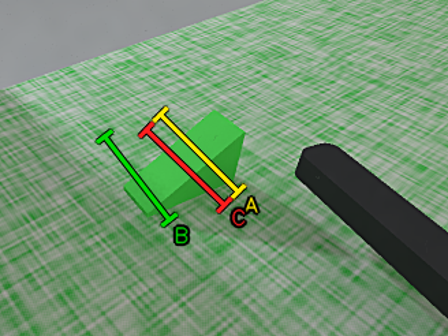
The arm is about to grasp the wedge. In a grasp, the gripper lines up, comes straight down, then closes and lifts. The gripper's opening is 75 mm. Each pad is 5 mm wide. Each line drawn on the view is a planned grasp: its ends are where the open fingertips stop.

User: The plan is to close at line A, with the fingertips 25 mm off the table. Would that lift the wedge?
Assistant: No
